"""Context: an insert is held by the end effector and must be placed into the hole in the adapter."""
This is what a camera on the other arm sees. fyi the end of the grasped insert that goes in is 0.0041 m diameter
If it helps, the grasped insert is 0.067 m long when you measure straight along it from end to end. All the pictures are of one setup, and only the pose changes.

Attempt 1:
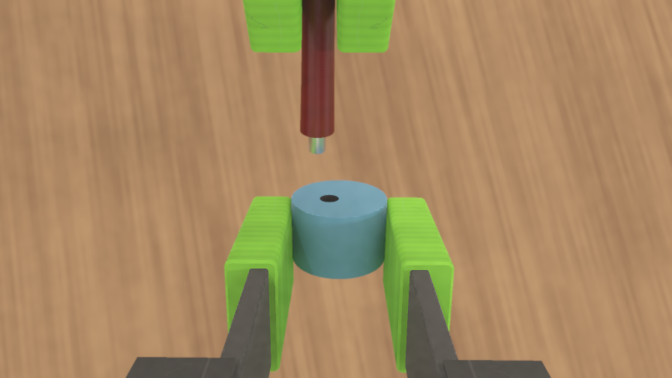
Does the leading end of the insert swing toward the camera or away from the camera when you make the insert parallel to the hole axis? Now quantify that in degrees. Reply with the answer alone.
toward, 9.3°

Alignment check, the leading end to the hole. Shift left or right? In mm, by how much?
right, 2.9 mm
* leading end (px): [317, 150]
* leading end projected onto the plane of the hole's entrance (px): [317, 198]
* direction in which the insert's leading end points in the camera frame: [-0.03, 0.85, 0.52]

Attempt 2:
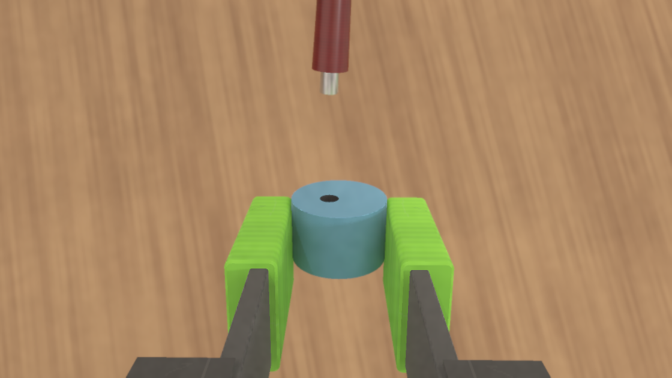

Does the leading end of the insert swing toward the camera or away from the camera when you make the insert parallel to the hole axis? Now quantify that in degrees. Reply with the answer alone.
away, 0.1°

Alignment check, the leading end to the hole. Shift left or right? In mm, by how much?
right, 0.2 mm

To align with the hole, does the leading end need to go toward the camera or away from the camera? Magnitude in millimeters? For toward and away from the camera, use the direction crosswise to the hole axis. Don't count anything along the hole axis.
away, 3.6 mm
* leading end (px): [328, 92]
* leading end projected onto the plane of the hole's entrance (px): [328, 204]
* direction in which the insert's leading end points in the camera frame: [-0.06, 0.93, 0.37]

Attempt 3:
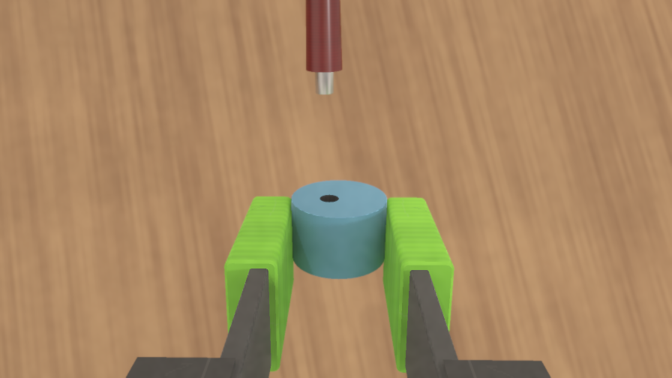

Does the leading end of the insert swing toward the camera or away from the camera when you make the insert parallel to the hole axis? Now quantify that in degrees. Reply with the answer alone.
away, 1.4°

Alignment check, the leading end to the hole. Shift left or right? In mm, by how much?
right, 1.1 mm

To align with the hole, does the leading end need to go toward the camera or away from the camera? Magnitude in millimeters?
away, 3.2 mm
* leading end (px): [324, 92]
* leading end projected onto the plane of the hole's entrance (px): [324, 203]
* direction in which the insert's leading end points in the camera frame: [0.01, 0.93, 0.36]

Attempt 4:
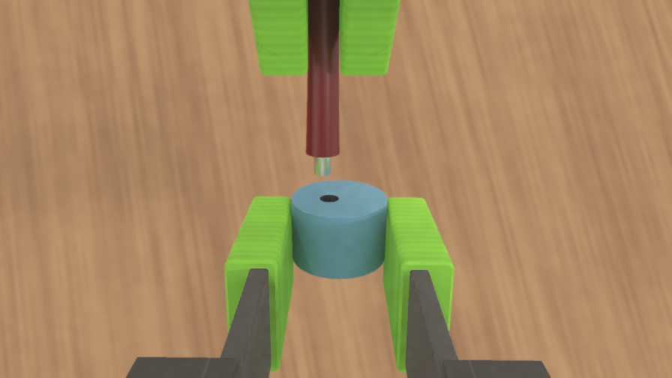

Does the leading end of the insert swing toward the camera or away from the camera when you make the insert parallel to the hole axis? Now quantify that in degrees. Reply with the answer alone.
away, 1.9°

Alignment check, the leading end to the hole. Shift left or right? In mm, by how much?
right, 1.6 mm

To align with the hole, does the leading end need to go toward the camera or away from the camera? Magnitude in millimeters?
away, 0.5 mm
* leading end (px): [322, 173]
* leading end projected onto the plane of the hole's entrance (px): [322, 199]
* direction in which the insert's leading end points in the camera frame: [-0.01, 0.94, 0.35]
